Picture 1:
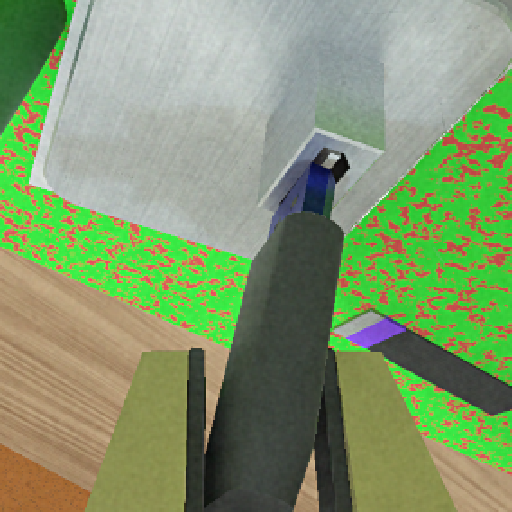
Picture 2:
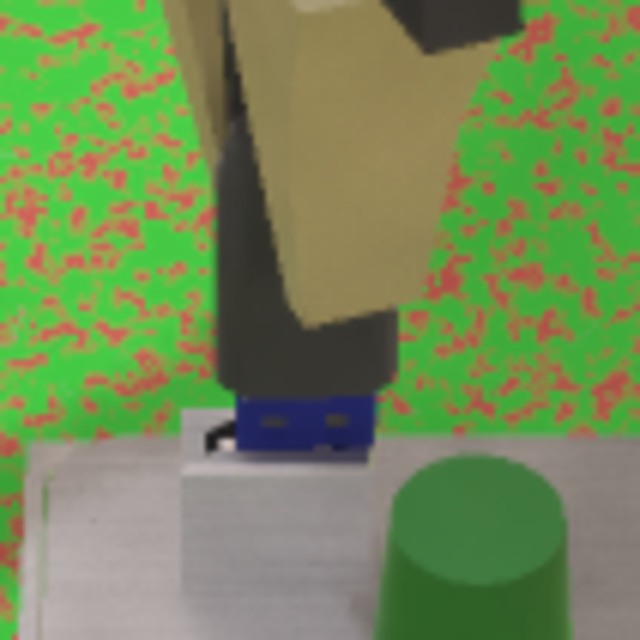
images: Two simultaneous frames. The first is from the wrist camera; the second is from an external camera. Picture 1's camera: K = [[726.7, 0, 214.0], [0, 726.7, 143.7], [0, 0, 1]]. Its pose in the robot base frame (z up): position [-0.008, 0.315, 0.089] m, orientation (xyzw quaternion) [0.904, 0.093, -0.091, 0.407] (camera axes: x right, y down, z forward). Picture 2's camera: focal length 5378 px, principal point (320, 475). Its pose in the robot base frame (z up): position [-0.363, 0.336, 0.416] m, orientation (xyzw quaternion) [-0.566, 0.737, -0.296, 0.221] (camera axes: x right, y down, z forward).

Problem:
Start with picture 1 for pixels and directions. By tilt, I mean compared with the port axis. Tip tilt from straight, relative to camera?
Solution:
2° away from the camera.
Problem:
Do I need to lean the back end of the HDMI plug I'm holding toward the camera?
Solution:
No.
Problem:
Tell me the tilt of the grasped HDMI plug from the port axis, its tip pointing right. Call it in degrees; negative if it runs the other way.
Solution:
5
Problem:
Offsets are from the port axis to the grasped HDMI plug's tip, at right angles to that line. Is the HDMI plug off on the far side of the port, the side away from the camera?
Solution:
Yes
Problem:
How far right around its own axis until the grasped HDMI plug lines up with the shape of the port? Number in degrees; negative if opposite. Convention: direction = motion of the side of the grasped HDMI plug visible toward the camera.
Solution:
2
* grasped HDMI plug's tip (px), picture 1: (306, 195)
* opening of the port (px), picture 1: (316, 182)
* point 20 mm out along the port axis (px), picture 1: (308, 317)
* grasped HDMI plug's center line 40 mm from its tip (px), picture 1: (246, 497)
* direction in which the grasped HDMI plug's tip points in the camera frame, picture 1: [0.23, -0.73, 0.65]
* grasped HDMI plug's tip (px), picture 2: (304, 435)
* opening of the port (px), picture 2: (276, 436)
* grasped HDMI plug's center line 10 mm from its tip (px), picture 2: (305, 364)
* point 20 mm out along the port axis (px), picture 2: (277, 278)
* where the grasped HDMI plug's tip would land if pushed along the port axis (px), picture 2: (304, 438)
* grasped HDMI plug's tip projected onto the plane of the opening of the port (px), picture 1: (306, 192)
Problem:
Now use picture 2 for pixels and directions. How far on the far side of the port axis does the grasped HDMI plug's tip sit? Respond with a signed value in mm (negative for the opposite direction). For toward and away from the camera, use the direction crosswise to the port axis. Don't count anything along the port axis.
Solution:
0
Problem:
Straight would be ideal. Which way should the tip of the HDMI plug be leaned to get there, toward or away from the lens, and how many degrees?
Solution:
Toward the lens, 6°
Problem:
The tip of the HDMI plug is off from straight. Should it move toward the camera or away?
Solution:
toward
